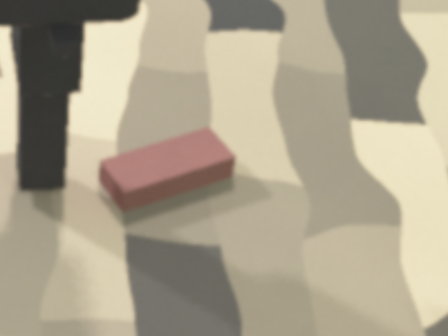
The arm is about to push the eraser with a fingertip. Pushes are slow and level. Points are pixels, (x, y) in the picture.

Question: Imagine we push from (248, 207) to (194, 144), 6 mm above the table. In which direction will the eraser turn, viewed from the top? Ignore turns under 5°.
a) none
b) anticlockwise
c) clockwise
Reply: b
